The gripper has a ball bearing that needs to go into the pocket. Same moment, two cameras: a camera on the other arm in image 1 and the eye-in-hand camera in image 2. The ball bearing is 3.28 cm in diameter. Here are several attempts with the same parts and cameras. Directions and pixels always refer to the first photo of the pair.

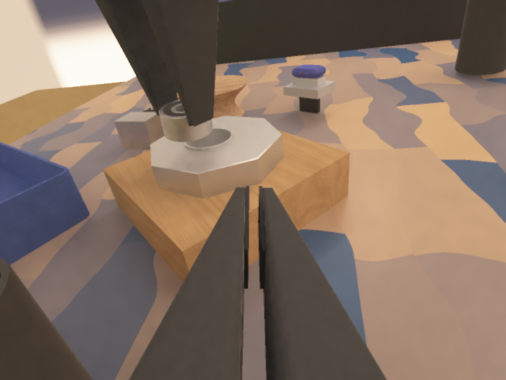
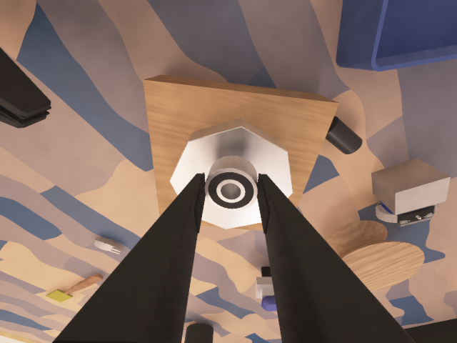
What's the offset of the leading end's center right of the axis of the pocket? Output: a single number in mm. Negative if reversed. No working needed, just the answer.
-12
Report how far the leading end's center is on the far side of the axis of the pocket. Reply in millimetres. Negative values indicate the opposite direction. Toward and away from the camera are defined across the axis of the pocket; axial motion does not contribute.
-11
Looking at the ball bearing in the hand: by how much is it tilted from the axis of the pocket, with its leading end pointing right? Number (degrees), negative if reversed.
-3
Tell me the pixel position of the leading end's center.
(188, 130)
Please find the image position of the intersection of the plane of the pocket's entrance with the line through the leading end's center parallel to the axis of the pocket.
(192, 146)

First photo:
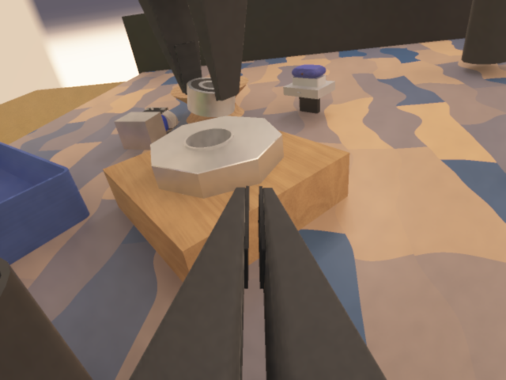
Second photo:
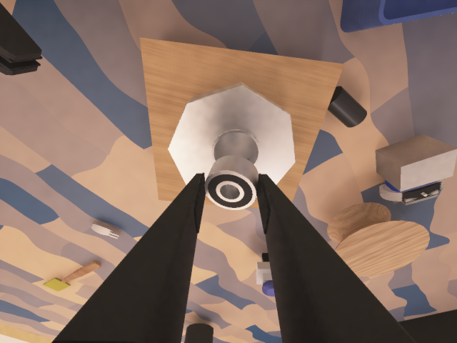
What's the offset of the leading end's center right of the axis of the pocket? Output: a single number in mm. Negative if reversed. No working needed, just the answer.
6
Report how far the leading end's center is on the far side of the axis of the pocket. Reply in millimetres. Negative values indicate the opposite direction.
3
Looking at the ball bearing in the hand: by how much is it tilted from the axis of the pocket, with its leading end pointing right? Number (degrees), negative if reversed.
-11
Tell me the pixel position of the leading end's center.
(211, 107)
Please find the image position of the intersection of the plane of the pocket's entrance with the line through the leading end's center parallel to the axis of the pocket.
(216, 134)

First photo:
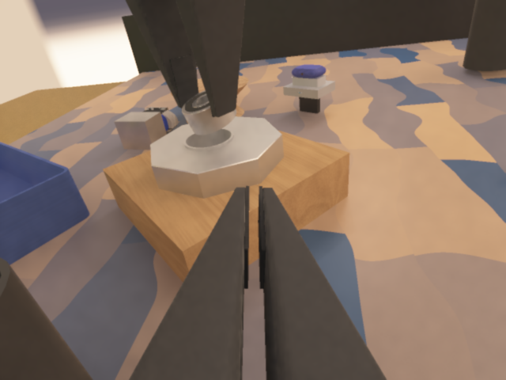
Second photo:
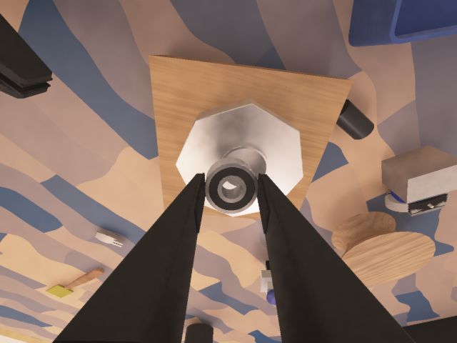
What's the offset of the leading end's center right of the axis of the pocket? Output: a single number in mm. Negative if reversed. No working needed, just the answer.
6
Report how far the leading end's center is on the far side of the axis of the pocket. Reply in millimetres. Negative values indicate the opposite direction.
-8
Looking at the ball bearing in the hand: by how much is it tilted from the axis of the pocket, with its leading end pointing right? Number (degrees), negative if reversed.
15
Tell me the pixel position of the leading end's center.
(214, 120)
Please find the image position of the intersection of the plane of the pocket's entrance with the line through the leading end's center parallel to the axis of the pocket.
(218, 140)

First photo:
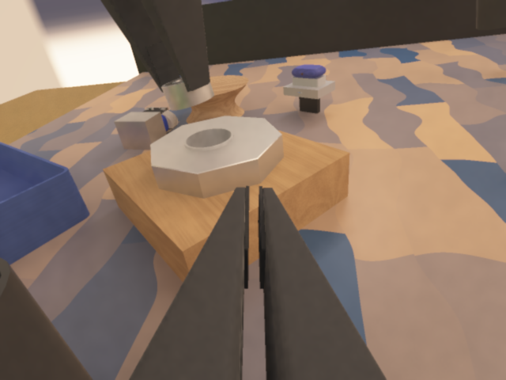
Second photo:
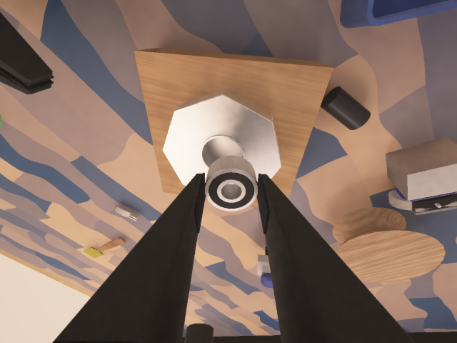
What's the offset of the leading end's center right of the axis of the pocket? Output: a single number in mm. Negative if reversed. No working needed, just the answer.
-6
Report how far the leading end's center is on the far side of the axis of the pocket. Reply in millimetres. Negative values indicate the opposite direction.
9
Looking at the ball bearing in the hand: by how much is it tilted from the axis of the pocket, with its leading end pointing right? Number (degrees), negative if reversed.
8
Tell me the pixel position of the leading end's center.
(192, 101)
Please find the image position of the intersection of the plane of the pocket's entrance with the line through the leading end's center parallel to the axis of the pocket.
(199, 134)

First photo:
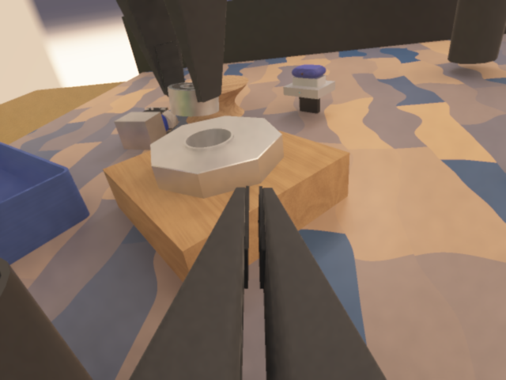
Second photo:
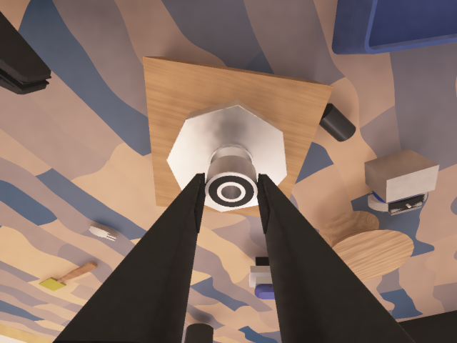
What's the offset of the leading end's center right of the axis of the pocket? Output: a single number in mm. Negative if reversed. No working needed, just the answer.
-5
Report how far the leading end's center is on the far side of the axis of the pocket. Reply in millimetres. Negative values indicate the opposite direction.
-3
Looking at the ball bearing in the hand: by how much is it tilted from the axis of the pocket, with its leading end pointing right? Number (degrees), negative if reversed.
-8
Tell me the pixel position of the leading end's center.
(195, 110)
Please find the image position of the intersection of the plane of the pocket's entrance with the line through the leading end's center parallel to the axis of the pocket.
(201, 140)

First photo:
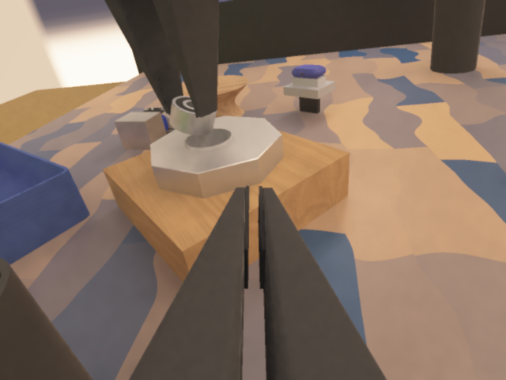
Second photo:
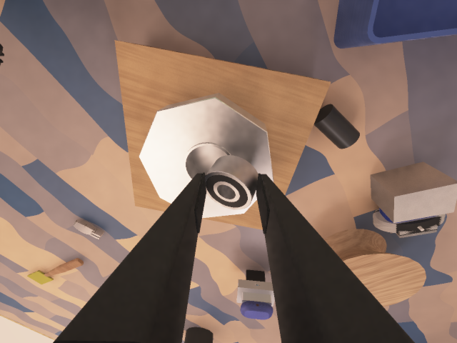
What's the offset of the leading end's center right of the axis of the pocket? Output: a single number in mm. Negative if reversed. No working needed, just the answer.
-10
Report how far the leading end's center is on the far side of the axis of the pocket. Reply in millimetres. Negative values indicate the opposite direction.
16
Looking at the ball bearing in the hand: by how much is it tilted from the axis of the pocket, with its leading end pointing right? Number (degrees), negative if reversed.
-20
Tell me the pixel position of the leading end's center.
(191, 124)
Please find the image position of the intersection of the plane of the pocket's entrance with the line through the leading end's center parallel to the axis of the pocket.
(193, 132)
